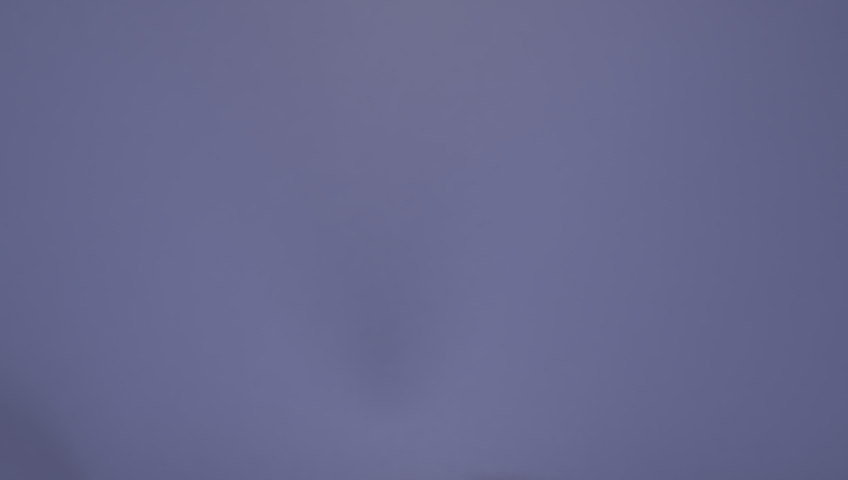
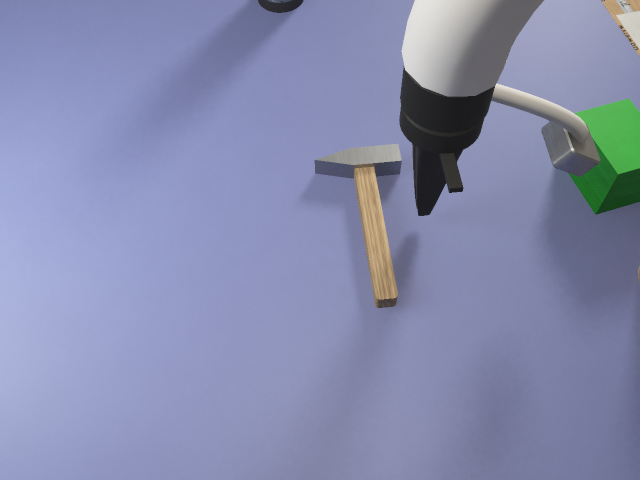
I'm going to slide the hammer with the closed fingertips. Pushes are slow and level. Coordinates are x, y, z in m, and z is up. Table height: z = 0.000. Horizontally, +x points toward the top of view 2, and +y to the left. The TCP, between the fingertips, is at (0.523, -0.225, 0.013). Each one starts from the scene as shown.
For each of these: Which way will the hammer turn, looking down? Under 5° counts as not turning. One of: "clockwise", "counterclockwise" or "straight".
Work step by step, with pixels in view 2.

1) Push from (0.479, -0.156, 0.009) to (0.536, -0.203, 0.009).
Center of mass: (366, 169)
Path: (353, 253) to (399, 203)
Looking along the push, its line passes 0.050 m right of the center of mass.
Pushing on the right turns it counterclockwise.
Answer: counterclockwise

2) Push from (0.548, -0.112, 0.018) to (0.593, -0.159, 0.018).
Center of mass: (366, 169)
Path: (305, 188) to (353, 153)
Looking along the push, its line passes 0.020 m left of the center of mass.
Pushing on the left turns it clockwise.
Answer: clockwise

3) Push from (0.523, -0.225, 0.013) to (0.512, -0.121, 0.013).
Center of mass: (366, 169)
Path: (422, 211) to (315, 221)
Looking along the push, its line passes 0.059 m left of the center of mass.
Pushing on the left turns it clockwise.
Answer: clockwise

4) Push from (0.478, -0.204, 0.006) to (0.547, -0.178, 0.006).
Center of mass: (366, 169)
Path: (403, 255) to (372, 196)
Looking along the push, its line passes 0.006 m left of the center of mass.
Pushing on the left turns it clockwise.
Answer: clockwise

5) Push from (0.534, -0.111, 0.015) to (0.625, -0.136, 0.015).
Center of mass: (366, 169)
Path: (304, 202) to (330, 131)
Looking along the push, its line passes 0.047 m left of the center of mass.
Pushing on the left turns it clockwise.
Answer: clockwise
